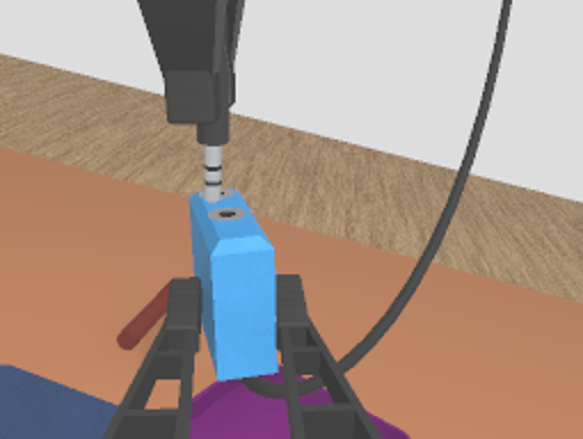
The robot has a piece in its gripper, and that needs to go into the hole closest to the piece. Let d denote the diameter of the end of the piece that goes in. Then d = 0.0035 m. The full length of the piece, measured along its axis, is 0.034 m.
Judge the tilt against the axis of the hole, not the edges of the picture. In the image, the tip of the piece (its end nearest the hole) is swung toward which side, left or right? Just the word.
left
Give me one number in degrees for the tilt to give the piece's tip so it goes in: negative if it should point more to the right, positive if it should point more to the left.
-3°
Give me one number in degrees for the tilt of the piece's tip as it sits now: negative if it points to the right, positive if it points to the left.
+3°
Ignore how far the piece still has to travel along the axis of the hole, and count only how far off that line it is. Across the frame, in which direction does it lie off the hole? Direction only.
left
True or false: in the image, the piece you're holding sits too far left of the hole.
True
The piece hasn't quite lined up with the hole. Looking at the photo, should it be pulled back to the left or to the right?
It should be pulled back to the right.
